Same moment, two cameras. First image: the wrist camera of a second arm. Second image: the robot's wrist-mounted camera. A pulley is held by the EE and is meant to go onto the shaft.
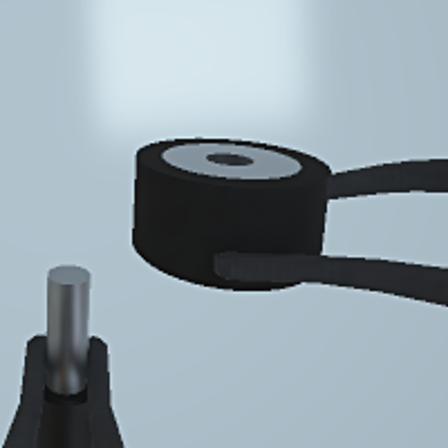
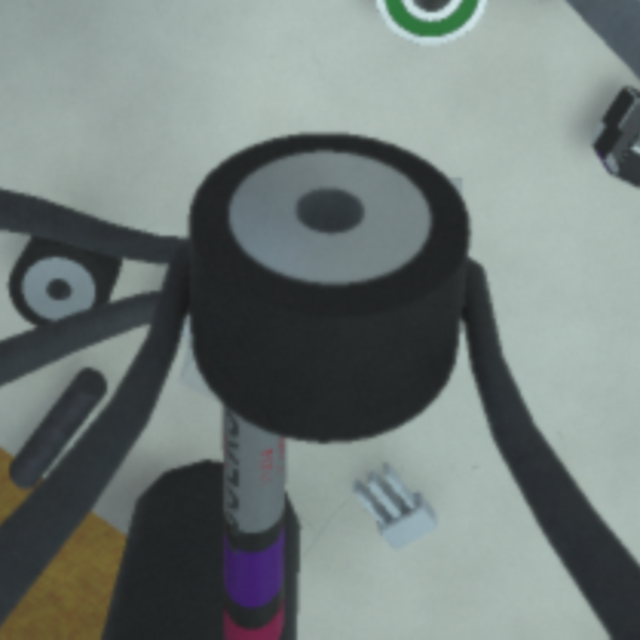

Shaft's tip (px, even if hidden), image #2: (257,183)
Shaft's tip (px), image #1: (69,274)
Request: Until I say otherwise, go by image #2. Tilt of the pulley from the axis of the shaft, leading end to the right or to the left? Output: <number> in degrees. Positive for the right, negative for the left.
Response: 0
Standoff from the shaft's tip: 0.2 mm
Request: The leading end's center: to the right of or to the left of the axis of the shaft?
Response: Right
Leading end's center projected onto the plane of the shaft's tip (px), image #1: (222,251)
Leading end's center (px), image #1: (222,250)
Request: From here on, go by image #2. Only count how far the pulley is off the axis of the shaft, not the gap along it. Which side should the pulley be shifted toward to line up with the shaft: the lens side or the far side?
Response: the far side
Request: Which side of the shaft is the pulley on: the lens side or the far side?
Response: the lens side
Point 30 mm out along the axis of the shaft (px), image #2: (258,41)
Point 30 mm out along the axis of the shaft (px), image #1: (73,127)
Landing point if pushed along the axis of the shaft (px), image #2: (324,327)
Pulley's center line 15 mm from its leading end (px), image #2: (328,243)
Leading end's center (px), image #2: (324,325)
